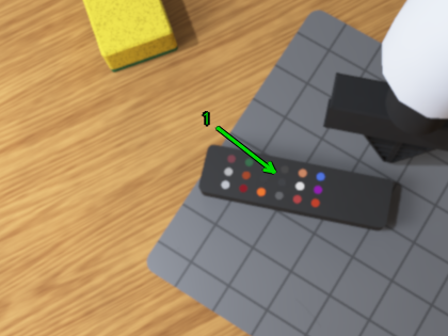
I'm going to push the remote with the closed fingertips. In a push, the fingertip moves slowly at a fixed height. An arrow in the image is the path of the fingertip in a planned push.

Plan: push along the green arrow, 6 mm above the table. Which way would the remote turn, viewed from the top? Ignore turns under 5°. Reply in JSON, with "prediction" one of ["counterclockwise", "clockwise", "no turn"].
{"prediction": "counterclockwise"}
